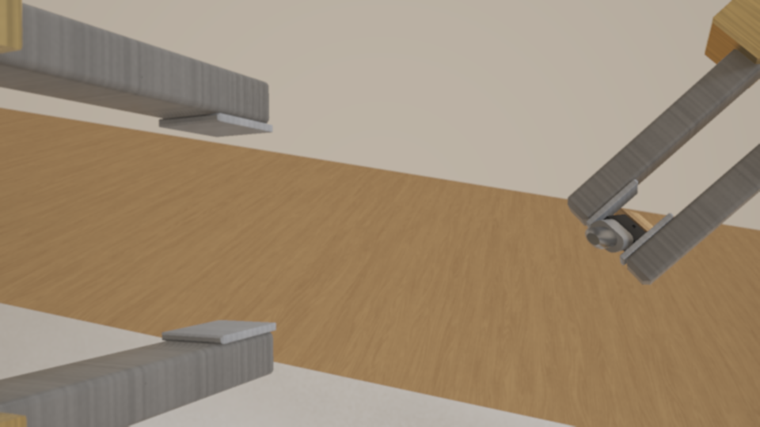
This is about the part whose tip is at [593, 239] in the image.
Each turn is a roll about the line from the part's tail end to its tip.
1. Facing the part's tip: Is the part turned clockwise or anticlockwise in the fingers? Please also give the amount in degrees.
3.1 degrees anticlockwise
